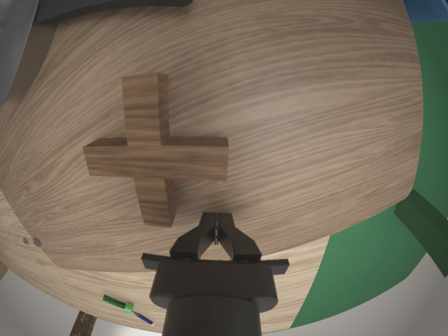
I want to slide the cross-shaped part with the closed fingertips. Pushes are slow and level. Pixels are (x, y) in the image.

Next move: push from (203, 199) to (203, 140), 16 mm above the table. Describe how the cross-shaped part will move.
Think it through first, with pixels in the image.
In the image, it goes mostly up.
The center of mass is at (151, 156). Projected to the push's height, it's at (148, 159).
The push's line passes right of the center of mass.
Pushing up, right of the center of mass, turns it counterclockwise.
Answer: It slides, and turns counterclockwise by about 30° (seen from above).
